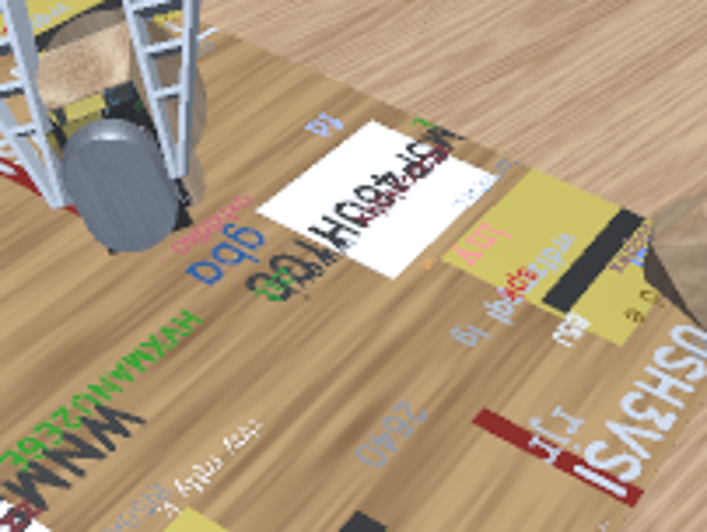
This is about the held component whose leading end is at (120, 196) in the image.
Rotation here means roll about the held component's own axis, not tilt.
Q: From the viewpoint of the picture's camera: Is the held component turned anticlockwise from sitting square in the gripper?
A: Yes
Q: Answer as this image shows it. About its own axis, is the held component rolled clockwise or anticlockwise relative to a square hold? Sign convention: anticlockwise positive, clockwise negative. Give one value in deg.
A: +7
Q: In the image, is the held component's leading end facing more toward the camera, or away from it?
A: Toward
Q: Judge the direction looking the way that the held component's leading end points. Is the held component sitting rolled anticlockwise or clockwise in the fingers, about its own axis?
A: Clockwise
